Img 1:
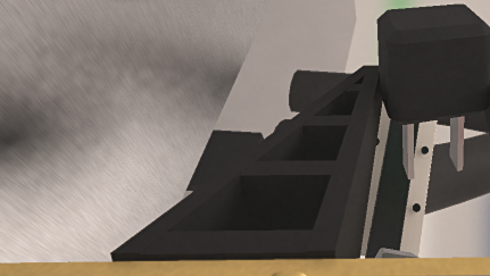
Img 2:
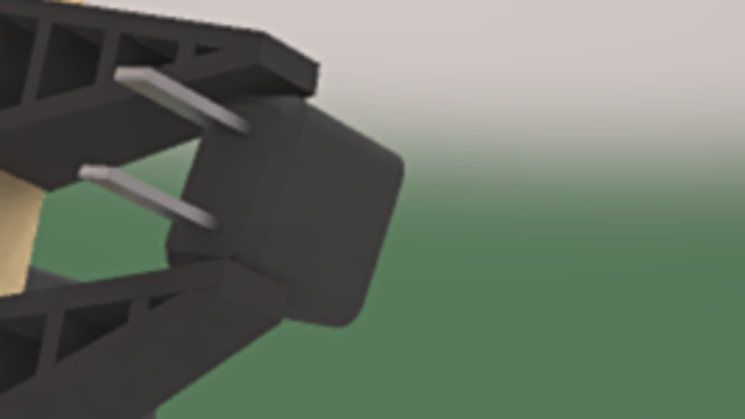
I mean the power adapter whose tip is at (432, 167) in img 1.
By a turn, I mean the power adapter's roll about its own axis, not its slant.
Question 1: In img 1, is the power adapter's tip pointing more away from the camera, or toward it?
away

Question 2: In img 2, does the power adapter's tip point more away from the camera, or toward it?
toward

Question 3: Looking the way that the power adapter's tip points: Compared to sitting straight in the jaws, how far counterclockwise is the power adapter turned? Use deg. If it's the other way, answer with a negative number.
14
